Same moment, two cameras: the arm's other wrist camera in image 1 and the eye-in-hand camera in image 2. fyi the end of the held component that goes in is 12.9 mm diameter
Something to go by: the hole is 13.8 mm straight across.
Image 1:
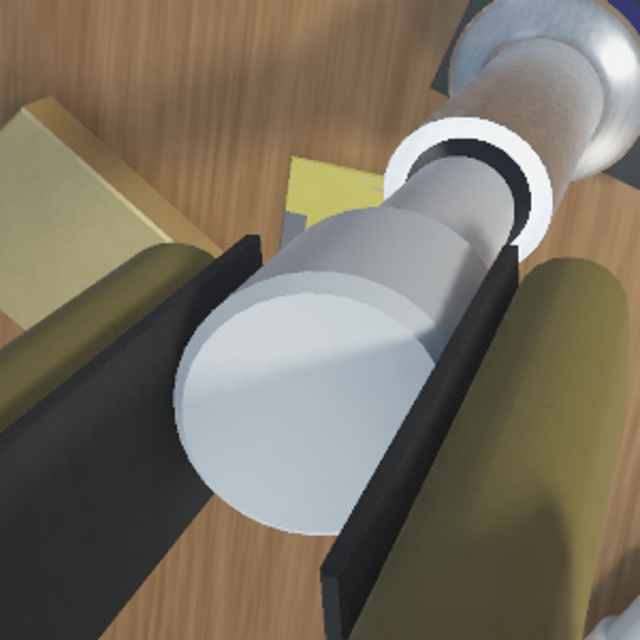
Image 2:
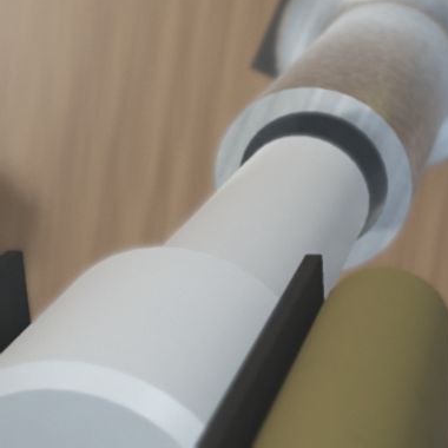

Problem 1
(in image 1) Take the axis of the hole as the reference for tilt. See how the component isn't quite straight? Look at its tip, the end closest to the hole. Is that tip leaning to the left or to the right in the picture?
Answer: Left
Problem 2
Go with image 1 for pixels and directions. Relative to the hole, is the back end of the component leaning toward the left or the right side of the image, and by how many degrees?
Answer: Toward the right side, 4.3 degrees
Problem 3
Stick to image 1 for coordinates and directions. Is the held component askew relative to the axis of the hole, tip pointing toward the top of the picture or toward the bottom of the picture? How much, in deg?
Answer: Down, 4.3 degrees
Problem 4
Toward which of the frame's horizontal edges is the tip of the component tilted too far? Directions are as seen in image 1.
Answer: Toward the bottom edge
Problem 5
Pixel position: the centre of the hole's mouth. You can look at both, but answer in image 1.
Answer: (467, 197)
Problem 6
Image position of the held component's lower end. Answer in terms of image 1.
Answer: (458, 210)
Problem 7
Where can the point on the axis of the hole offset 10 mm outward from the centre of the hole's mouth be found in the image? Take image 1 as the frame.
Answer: (437, 238)
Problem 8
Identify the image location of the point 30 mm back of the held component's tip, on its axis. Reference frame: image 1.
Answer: (359, 352)
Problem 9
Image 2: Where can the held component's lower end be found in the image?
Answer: (305, 195)
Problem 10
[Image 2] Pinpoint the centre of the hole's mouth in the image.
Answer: (313, 182)
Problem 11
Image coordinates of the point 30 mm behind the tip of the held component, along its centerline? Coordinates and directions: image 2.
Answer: (147, 418)
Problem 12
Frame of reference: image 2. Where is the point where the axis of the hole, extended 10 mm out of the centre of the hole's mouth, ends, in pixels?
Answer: (283, 227)
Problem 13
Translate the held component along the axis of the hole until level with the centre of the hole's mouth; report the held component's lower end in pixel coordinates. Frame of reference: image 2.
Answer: (314, 182)
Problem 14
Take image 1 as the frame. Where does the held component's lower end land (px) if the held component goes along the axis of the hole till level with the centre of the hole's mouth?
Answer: (467, 198)
